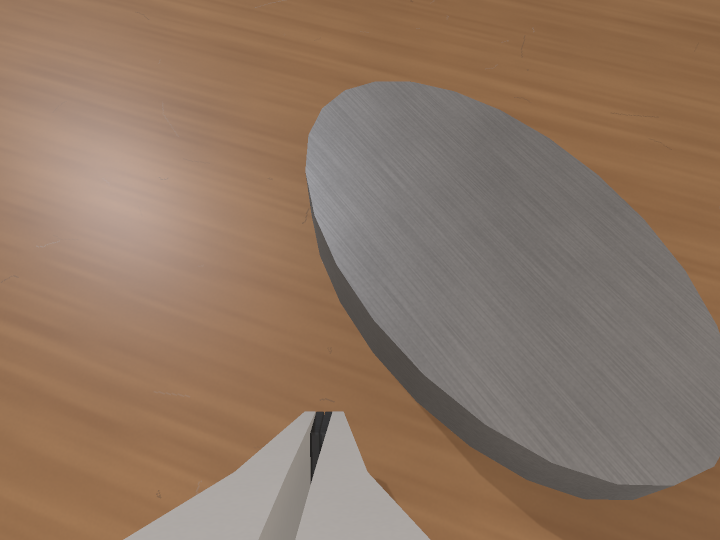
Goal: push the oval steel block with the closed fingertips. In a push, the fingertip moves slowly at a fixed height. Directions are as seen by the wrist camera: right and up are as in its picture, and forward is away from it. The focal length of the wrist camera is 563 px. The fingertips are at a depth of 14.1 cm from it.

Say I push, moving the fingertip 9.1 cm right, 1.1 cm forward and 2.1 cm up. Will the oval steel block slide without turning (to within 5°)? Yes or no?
No

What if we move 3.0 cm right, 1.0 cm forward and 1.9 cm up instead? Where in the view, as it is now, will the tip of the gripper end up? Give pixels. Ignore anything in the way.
[438, 362]

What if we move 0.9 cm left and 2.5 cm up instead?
[290, 345]

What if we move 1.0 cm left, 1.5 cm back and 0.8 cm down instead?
[276, 498]

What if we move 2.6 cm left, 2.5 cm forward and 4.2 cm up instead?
[240, 276]

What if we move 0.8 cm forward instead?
[326, 434]

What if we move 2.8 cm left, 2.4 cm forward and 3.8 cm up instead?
[235, 288]
